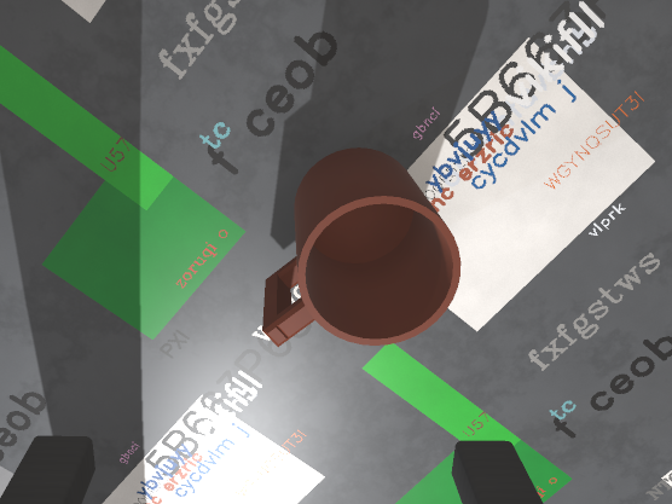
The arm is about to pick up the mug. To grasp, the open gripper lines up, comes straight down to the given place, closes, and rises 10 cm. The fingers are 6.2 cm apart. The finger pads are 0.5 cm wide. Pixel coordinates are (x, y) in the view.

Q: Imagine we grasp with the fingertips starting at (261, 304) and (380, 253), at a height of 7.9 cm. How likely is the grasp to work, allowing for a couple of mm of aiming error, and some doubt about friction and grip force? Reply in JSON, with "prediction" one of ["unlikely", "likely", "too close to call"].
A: {"prediction": "likely"}
